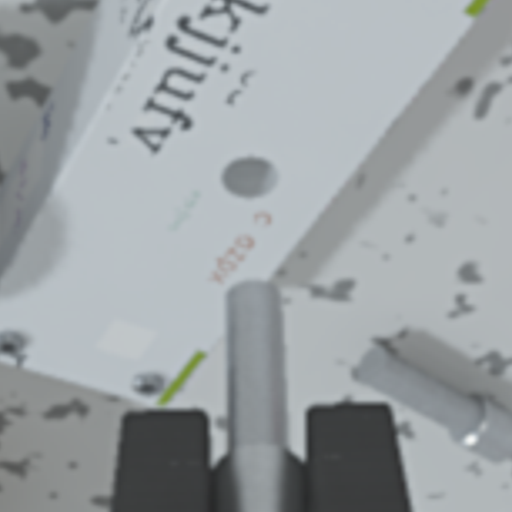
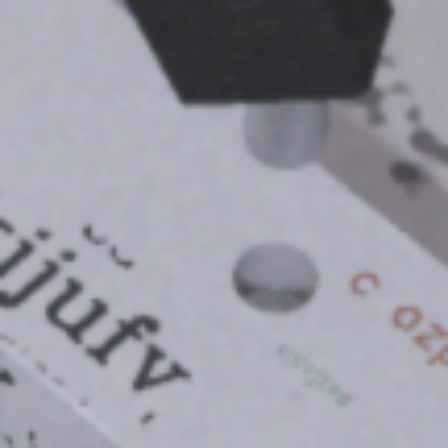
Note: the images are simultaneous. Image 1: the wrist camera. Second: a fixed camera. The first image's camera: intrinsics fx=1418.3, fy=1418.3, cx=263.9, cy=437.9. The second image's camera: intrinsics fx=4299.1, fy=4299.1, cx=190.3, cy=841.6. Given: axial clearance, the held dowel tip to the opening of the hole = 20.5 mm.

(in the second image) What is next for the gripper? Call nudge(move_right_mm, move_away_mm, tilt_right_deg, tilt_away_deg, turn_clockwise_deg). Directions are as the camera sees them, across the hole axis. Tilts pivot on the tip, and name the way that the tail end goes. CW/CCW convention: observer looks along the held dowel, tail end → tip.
nudge(0.1, 0.1, 0, 0, 0)
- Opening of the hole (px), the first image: (250, 177)
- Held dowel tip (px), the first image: (253, 299)
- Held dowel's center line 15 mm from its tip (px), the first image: (256, 399)
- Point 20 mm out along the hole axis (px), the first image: (254, 296)
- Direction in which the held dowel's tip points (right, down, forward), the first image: [-0.03, -0.82, 0.58]
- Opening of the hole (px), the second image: (275, 277)
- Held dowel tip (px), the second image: (285, 134)
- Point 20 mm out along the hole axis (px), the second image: (286, 137)
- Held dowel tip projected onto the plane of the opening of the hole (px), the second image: (274, 278)
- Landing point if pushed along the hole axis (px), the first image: (249, 177)
